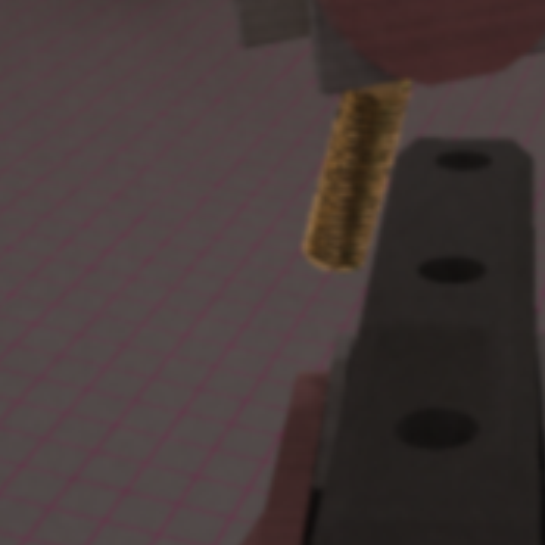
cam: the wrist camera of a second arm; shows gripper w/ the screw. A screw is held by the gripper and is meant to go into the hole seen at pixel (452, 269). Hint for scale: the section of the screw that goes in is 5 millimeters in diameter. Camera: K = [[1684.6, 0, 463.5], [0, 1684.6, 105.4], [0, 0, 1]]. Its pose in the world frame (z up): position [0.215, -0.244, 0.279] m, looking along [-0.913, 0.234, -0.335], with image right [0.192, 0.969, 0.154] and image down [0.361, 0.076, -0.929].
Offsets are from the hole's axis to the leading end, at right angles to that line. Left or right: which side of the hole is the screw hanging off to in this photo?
left
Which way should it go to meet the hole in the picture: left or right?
Right
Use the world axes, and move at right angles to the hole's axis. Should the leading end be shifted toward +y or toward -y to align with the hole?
+y
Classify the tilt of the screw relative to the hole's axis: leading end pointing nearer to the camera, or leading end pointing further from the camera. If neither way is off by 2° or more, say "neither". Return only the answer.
Further
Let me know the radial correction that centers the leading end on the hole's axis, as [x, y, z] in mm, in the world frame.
[-4.5, 10.1, 1.2]
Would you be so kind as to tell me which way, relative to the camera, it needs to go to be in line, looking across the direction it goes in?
Away from the camera
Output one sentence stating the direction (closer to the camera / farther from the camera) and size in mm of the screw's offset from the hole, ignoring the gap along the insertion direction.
The screw is 6.0 mm closer to the camera.
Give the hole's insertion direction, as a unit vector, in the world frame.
[0.07, 0.14, -0.99]
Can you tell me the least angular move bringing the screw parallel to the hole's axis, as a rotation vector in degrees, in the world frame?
[13, -9, 0]
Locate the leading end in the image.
(333, 256)
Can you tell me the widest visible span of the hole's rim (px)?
69 px
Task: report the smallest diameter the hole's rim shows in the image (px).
28 px
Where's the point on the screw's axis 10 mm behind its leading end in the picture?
(363, 142)
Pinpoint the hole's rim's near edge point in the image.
(453, 284)
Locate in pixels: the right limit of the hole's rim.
(487, 269)
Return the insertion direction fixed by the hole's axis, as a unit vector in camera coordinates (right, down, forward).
[0.00, 0.95, 0.30]
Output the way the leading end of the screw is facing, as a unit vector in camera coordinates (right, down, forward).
[-0.25, 0.88, 0.39]
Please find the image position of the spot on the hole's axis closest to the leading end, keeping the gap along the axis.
(452, 225)
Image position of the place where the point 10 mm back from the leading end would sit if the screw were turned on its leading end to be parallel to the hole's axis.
(330, 133)
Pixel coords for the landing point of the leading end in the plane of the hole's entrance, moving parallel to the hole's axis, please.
(334, 302)
